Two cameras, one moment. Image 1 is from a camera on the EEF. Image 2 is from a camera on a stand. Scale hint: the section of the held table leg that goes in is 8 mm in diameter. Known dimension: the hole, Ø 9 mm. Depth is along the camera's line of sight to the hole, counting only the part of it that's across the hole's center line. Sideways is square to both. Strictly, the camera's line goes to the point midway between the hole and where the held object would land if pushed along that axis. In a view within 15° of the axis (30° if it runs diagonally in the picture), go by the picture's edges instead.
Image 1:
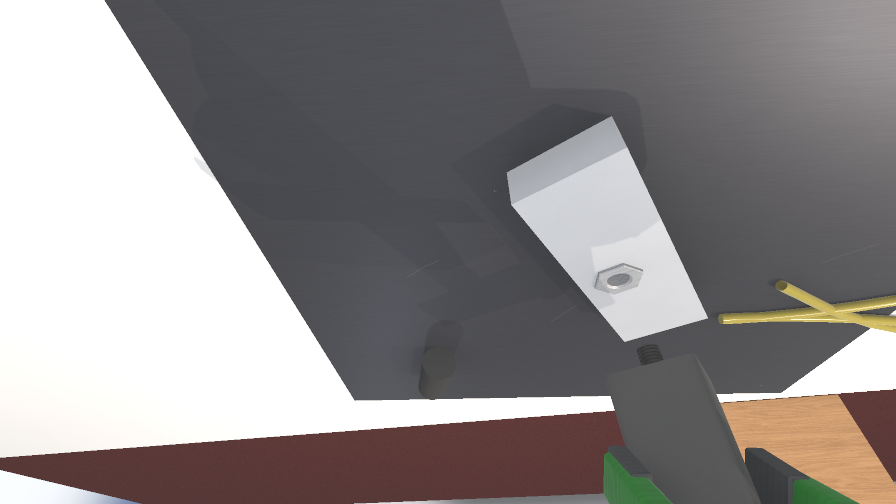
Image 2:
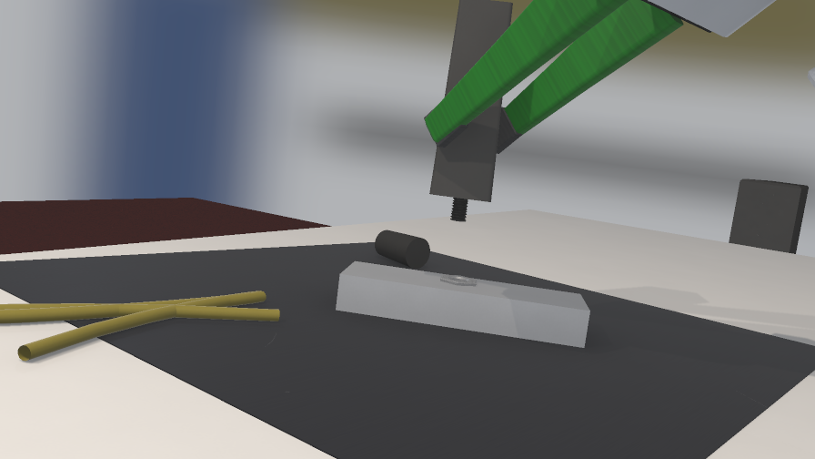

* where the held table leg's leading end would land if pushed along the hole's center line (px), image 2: (450, 277)
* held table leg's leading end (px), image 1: (647, 348)
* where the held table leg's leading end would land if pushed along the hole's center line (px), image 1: (625, 285)
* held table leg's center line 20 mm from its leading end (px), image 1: (666, 402)
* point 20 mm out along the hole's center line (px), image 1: (633, 324)
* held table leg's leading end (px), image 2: (457, 220)
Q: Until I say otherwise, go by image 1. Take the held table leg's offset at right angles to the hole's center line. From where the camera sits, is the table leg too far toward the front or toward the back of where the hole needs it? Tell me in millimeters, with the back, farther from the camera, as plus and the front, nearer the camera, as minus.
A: +4 mm
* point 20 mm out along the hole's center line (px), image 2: (464, 238)
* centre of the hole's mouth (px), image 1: (618, 281)
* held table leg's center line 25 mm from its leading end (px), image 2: (464, 169)
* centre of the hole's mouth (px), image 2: (458, 278)
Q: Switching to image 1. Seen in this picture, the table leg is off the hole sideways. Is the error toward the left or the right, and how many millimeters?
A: Toward the right, 2 mm
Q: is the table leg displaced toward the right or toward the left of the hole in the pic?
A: toward the right
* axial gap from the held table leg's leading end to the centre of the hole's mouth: 28 mm
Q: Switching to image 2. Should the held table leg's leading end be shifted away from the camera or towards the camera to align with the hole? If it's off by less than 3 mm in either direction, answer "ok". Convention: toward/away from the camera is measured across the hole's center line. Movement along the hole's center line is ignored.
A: ok
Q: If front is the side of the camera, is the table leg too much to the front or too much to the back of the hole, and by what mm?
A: Too much to the front, 1 mm.
